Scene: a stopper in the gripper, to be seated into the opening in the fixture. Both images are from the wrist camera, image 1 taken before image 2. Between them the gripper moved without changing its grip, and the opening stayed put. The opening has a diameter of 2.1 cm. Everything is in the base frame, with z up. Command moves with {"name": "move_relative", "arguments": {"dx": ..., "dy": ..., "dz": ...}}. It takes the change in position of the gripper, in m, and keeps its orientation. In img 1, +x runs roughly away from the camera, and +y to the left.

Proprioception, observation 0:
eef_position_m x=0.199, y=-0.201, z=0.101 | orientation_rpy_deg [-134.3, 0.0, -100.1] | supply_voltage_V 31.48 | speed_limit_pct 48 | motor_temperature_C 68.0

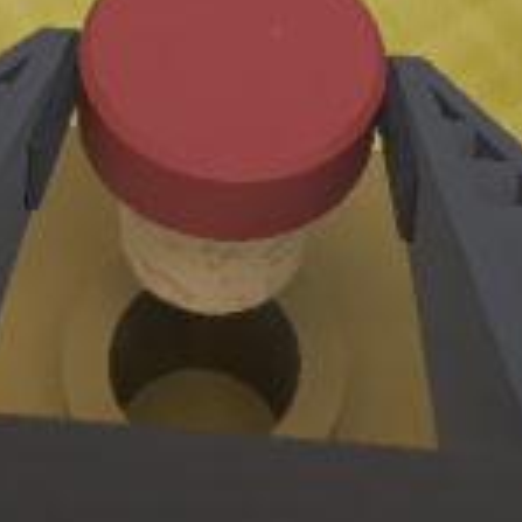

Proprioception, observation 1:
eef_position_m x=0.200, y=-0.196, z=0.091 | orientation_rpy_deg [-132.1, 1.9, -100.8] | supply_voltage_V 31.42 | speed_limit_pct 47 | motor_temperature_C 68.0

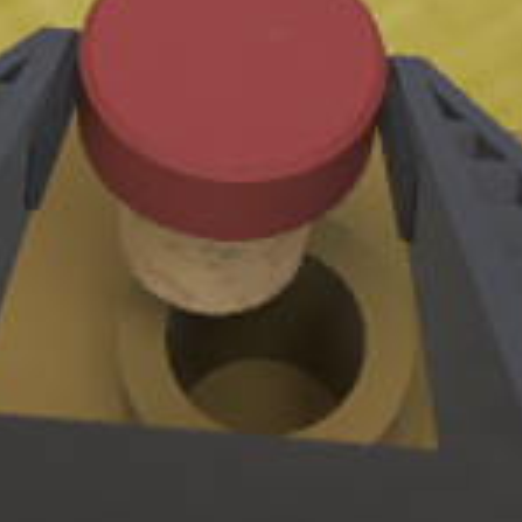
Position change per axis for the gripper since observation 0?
x=0.001, y=0.005, z=-0.010
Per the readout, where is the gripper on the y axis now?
-0.196
